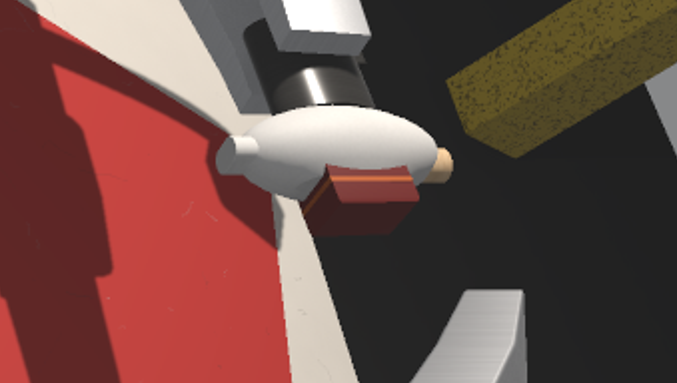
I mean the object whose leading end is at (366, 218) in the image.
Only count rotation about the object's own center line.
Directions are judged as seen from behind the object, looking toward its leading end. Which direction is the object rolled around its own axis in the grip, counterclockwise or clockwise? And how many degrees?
counterclockwise, 2°

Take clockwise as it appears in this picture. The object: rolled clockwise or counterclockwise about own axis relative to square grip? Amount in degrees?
clockwise, 2°
